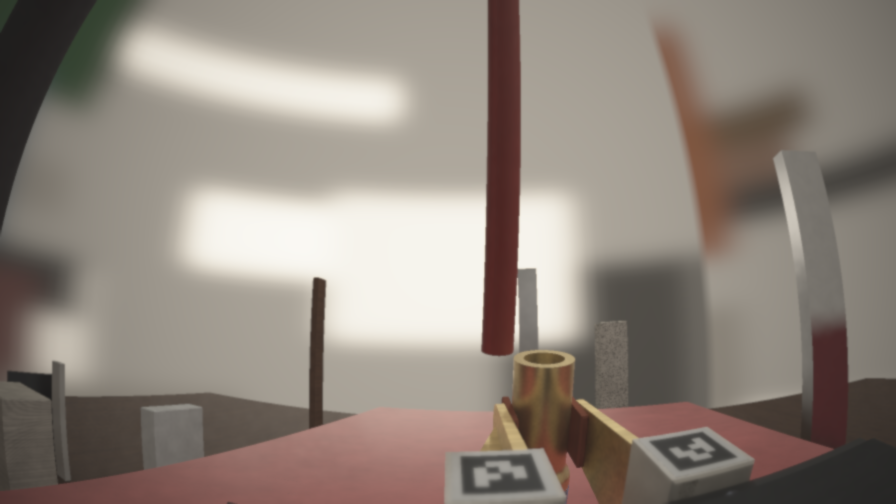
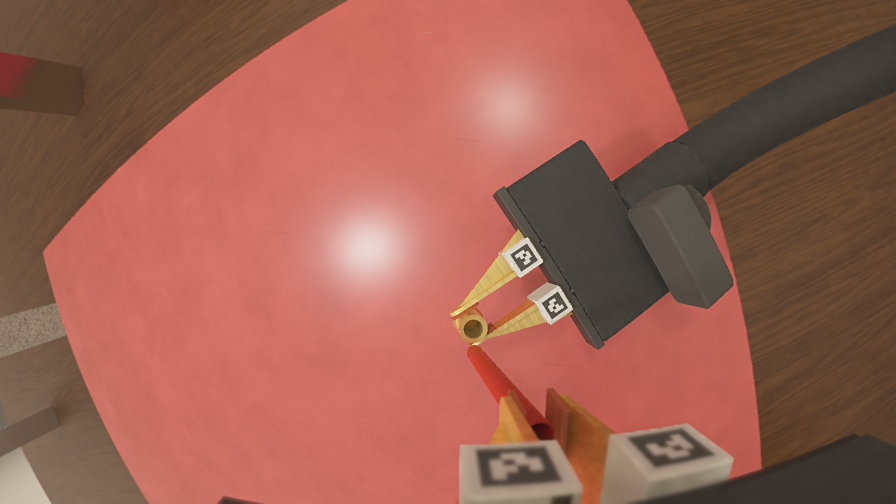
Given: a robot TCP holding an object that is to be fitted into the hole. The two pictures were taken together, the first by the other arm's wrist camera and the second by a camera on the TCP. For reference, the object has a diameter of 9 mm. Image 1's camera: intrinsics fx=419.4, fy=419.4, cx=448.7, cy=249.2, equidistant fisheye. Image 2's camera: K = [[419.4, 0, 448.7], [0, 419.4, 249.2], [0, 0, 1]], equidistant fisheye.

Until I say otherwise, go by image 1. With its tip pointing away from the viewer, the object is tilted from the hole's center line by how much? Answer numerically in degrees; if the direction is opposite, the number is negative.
3
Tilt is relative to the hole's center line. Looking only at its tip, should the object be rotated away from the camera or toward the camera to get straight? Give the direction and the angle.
Toward the camera, 3°
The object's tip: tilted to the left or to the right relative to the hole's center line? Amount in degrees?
2 deg left
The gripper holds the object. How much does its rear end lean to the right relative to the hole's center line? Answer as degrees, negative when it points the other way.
2
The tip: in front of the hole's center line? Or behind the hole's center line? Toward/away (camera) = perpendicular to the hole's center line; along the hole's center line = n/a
behind
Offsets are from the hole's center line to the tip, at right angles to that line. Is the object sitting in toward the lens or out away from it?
out
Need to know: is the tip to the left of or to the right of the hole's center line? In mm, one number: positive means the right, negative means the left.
-12.7
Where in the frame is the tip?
[497, 350]
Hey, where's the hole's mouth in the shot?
[544, 358]
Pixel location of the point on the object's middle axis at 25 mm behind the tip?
[501, 260]
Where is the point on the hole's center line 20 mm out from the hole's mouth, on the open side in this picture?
[546, 282]
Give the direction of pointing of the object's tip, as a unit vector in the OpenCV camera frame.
[-0.02, 1.00, 0.09]
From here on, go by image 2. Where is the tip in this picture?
[474, 352]
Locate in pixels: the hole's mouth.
[473, 329]
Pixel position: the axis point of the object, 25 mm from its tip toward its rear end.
[481, 361]
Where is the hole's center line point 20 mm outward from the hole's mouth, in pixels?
[477, 335]
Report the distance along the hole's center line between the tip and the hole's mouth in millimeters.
0.4 mm
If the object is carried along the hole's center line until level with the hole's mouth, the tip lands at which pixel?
[474, 352]
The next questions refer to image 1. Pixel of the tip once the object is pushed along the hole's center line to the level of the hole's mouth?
[497, 352]
